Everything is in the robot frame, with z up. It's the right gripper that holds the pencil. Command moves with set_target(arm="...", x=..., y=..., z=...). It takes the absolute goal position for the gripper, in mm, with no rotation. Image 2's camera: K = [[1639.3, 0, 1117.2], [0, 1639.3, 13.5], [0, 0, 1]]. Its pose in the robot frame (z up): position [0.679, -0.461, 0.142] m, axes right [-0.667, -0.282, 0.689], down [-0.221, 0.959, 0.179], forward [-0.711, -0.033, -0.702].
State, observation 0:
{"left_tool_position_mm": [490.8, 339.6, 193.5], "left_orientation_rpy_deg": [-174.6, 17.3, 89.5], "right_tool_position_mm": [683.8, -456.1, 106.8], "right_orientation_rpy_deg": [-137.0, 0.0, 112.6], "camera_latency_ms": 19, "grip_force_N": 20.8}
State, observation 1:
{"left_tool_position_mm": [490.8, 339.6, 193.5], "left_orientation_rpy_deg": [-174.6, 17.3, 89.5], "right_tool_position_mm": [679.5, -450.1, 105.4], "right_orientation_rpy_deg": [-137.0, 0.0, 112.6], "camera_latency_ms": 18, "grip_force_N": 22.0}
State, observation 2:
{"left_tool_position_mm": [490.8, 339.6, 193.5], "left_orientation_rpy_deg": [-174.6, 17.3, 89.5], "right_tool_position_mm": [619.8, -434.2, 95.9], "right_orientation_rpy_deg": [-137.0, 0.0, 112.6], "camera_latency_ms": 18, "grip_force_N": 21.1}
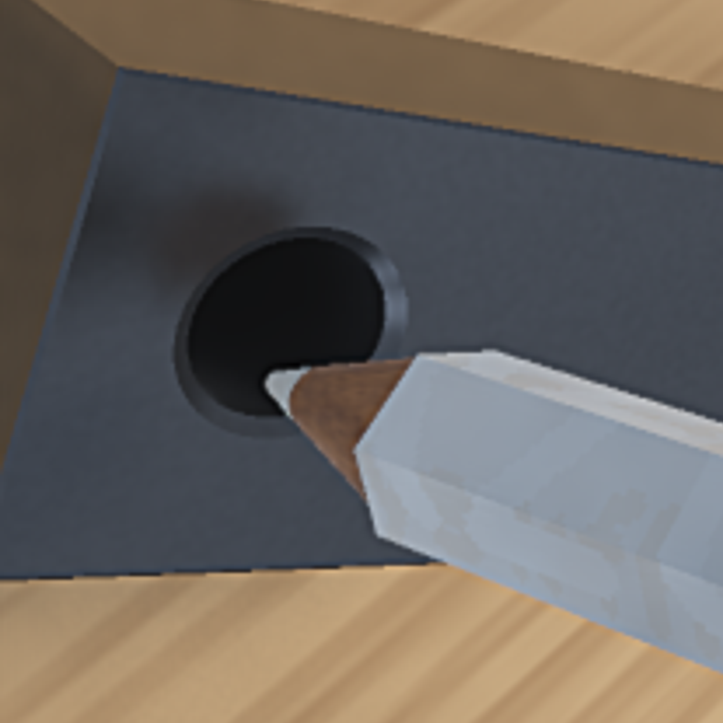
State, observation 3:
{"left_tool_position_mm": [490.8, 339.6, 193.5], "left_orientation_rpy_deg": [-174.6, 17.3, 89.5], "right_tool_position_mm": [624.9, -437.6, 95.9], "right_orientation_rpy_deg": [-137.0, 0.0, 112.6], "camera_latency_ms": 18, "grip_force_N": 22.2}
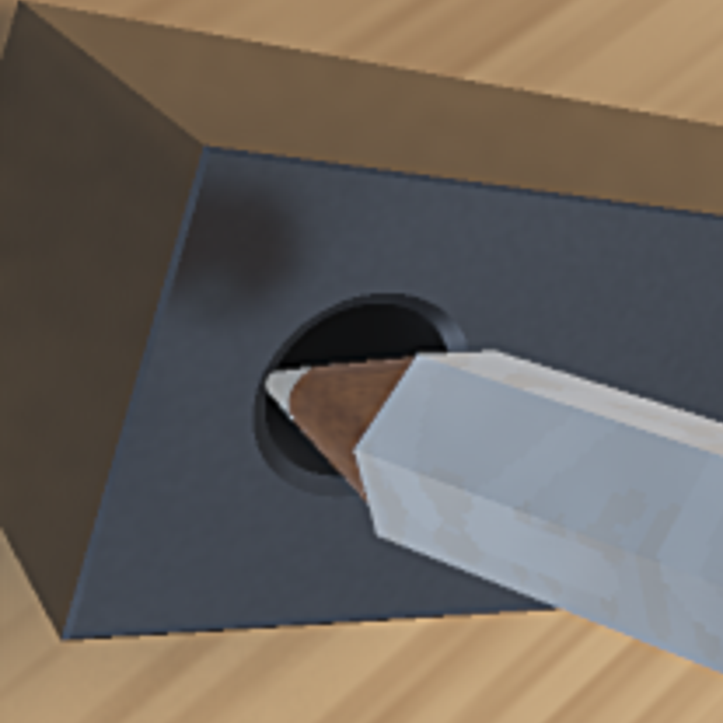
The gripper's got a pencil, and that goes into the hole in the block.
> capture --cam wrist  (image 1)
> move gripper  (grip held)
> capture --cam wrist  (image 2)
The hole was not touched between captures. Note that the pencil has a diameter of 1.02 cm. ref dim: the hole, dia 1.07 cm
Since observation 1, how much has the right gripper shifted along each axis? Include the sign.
[-54.6, 12.5, -9.5]
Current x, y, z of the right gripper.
[624.9, -437.6, 95.9]
